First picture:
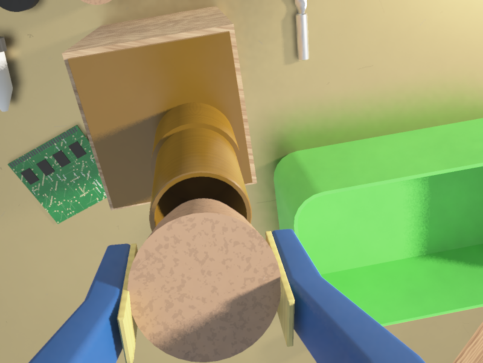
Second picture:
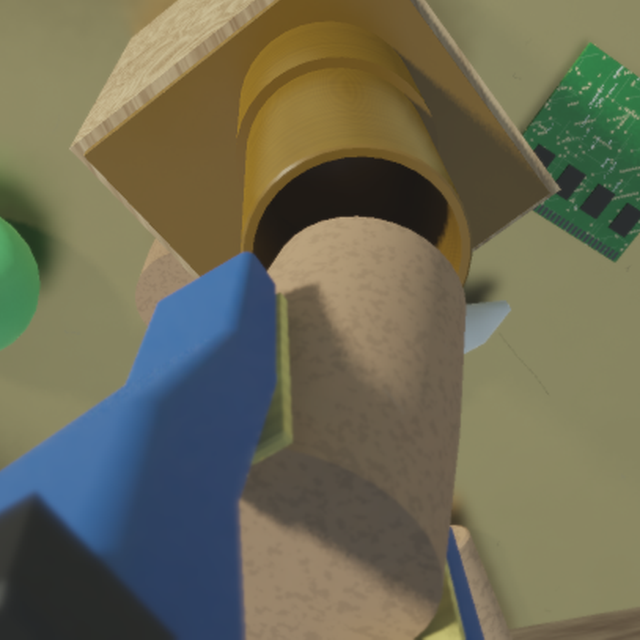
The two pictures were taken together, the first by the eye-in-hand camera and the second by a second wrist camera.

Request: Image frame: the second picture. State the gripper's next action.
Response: Tilt the held plug's tail end 18° right and 7° closer to the camera, pivoting on its leading end. Then push it straight in.
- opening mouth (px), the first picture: [201, 218]
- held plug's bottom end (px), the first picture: [203, 242]
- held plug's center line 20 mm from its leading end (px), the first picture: [204, 258]
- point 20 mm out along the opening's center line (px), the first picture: [203, 251]
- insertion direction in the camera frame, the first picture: [-0.12, -0.42, 0.90]
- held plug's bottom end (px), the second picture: [367, 301]
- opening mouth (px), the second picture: [358, 256]
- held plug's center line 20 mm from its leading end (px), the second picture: [334, 399]
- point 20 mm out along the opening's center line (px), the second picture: [370, 318]
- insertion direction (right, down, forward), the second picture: [-0.12, -0.42, 0.90]
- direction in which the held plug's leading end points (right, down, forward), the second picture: [0.17, -0.56, 0.81]
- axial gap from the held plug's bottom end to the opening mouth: 14.9 mm
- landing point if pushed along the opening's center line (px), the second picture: [358, 256]
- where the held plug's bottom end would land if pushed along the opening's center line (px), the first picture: [201, 218]
